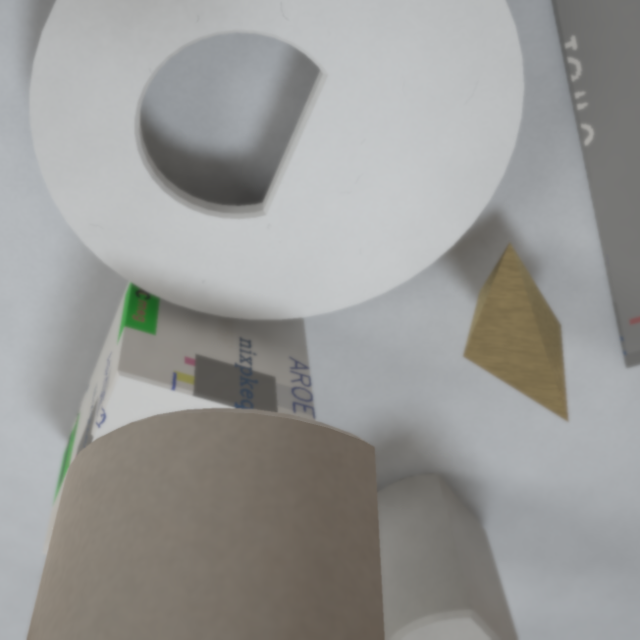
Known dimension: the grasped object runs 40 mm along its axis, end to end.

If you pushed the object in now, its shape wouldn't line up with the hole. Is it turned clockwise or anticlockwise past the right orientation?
It's turned anticlockwise past it.
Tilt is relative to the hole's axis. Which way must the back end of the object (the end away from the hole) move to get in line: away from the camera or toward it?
Toward it
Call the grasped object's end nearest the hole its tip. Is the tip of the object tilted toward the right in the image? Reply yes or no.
yes
